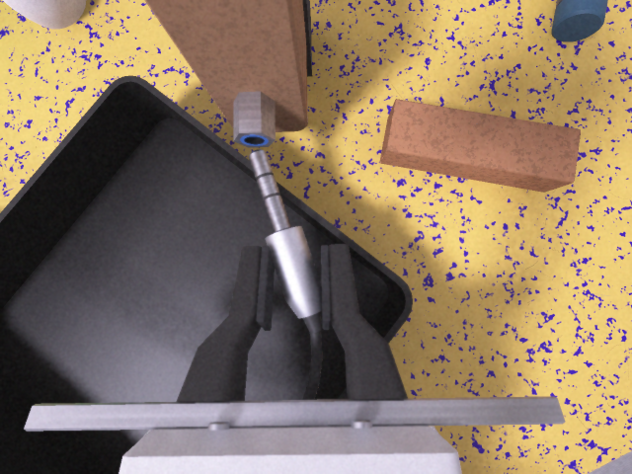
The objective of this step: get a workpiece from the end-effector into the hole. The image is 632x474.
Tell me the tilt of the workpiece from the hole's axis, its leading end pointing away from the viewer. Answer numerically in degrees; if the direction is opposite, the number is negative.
+3

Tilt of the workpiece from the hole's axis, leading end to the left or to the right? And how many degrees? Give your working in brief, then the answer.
Leading end at (256, 152)
50 mm back along its center line: (302, 288)
If it were straight, that would be at (257, 296)
The difference has a component of 44.5 px to the right
At about 2.98 px/mm, that's 44.5 / 2.98 = 14.9 mm
Its rear end leans asin(14.9 / 50) = 17° that way, so its leading end points to the left
Answer: left, 17 degrees

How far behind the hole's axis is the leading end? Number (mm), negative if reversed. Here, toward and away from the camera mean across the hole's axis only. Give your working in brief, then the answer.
Leading end at (256, 152), hole at (254, 140)
Gap along the axis ≈ 2.9 mm
Pushed straight in, it lands at (256, 144)
Its miss has a component of 3.6 px away from the viewer
Scale that way ≈ 1.11 px/mm
Offset = 3.6 / 1.11 = 3.2 mm
Answer: +3.2

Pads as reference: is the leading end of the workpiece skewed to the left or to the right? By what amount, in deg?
left, 18 degrees

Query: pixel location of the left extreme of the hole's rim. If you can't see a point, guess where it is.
(244, 140)

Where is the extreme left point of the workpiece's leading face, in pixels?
(250, 153)

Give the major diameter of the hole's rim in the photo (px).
21 px

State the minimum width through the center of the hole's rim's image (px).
8 px

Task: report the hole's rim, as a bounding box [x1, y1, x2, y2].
[244, 136, 264, 144]

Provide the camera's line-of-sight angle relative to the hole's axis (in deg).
68 degrees

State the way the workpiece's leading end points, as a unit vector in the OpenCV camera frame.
[-0.33, -0.94, 0.08]

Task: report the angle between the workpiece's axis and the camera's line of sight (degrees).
68 degrees
